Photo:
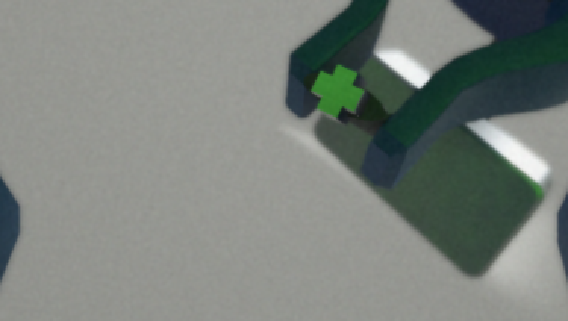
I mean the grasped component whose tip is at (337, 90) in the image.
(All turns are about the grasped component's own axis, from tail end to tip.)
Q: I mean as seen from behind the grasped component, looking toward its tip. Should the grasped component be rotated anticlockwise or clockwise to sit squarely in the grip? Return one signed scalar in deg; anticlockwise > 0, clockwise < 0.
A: 14
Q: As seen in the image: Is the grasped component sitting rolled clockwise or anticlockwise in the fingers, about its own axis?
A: anticlockwise
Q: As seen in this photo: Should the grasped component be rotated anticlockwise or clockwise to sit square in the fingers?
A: clockwise
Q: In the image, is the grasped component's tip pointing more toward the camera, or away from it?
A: toward
